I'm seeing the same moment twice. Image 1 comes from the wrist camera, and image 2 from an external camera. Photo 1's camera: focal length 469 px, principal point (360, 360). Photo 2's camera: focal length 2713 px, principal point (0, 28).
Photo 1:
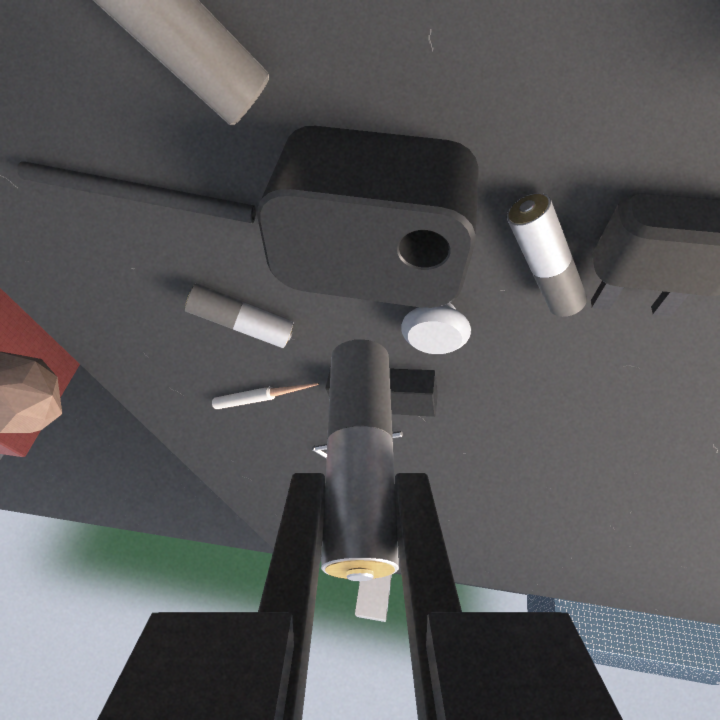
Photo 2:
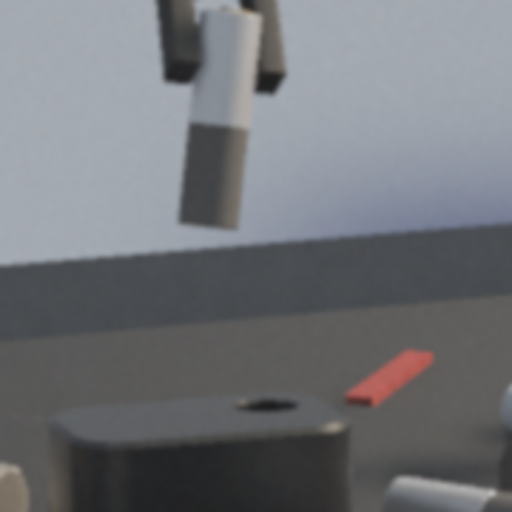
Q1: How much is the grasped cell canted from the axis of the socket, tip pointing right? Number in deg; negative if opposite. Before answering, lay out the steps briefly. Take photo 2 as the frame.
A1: Tip at (207, 227)
50 mm back along its center line: (230, 12)
If it were straight, that would be at (201, 11)
The difference has a component of 29.0 px right
At about 4.35 px/mm, that's 29.0 / 4.35 = 6.7 mm
Its rear end leans asin(6.7 / 50) = 8° that way, so its tip points left
Answer: -8
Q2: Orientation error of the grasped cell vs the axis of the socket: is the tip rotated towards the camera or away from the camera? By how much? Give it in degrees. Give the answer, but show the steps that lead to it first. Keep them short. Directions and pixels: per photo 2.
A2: If it were straight, the grasped cell would be seen about 82° from end-on
It's seen about 89° from end-on
Its rear end leans 89 - 82 = 7° away from the camera, so its tip points towards the camera
Answer: Towards, 7°
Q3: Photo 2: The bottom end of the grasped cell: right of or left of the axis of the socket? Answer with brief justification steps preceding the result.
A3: Tip at (207, 227), socket at (265, 405)
Gap along the axis ≈ 42.1 mm
Pushed straight in, it lands at (212, 408)
Its miss has a component of 53.0 px left
Scale that way ≈ 4.33 px/mm
Offset = 53.0 / 4.33 = 12.2 mm
Answer: Left
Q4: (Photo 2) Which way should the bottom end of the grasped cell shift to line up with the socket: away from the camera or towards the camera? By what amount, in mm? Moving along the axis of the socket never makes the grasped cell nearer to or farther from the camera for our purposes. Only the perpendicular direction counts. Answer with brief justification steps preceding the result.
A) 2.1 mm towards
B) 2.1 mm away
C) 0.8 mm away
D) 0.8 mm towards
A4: Photo 2: tip at (207, 227), socket at (265, 405)
Photo 1: tip at (360, 356), socket at (423, 250)
Let g be the gap along the axis, d the offset away from photo 2's camera, and s the offset to the right in photo 2
s ≈ -12.2 mm
In photo 2 it looks 40.8 mm out along the axis: 0.98 g + 0.2 d = 40.8
In photo 1 it looks 27.1 mm out along the axis: 0.68 g - 0.69 d + 0.24 s = 27.1
Solving: g = 42.1 mm, d = -2.1 mm
Answer: B
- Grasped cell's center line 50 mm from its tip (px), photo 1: (360, 570)
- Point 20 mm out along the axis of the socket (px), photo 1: (416, 301)
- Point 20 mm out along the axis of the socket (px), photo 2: (263, 320)
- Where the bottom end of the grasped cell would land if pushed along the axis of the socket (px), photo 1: (383, 241)
